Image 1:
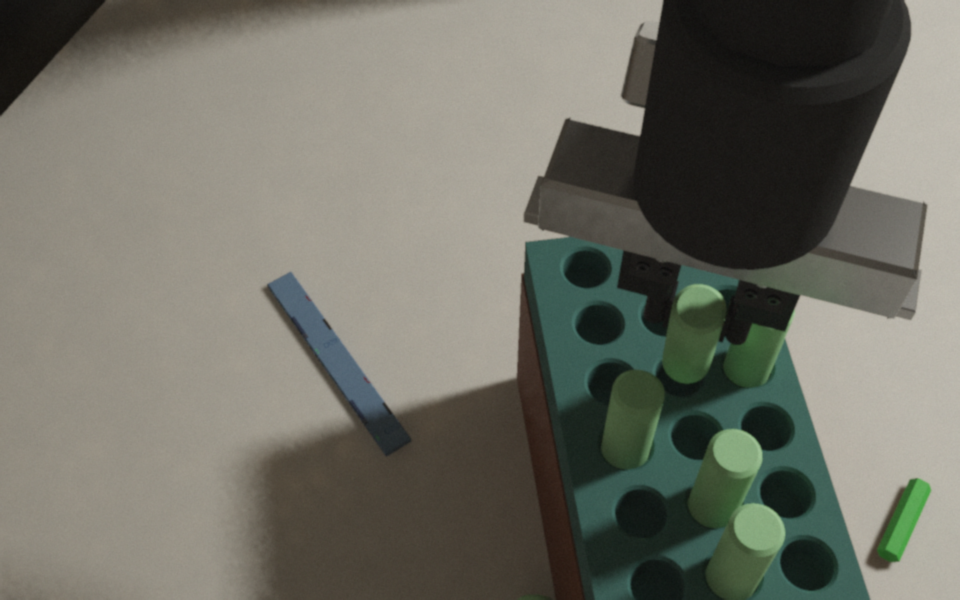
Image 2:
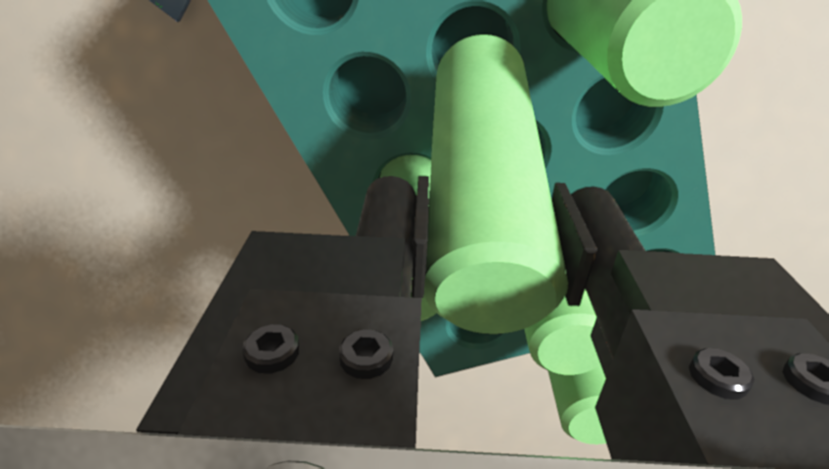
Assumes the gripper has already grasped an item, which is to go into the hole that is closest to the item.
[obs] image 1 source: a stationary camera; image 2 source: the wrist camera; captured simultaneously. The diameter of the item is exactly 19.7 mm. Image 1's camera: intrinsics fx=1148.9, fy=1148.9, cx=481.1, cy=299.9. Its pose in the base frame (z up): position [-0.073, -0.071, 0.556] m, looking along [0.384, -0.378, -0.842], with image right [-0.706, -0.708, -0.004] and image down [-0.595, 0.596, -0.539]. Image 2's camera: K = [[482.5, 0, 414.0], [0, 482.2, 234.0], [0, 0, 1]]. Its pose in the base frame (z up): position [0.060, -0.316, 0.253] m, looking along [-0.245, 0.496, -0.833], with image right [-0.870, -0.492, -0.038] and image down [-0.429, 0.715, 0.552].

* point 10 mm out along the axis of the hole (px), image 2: (475, 62)
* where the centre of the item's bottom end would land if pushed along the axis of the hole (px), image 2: (475, 59)
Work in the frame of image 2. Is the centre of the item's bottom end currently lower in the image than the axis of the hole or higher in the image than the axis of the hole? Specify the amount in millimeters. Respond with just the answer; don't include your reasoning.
1.9 mm lower
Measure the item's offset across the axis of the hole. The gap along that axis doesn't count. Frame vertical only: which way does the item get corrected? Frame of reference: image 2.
Toward the top
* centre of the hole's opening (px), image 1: (680, 373)
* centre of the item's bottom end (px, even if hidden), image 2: (479, 74)
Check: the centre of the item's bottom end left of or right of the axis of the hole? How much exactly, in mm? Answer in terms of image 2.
0.8 mm right
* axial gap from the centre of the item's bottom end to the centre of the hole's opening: 13.5 mm
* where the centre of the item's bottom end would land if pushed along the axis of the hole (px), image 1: (681, 377)
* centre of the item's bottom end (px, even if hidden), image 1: (685, 361)
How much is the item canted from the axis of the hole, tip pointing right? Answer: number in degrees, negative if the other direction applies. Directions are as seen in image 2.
1
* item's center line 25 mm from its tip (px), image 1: (690, 342)
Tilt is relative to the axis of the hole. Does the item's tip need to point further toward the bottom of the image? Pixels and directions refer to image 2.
Yes
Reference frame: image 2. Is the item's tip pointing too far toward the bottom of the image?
No
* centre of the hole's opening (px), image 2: (473, 52)
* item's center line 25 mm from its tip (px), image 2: (484, 138)
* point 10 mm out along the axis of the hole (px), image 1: (683, 361)
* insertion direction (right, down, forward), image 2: [0.04, -0.55, 0.83]
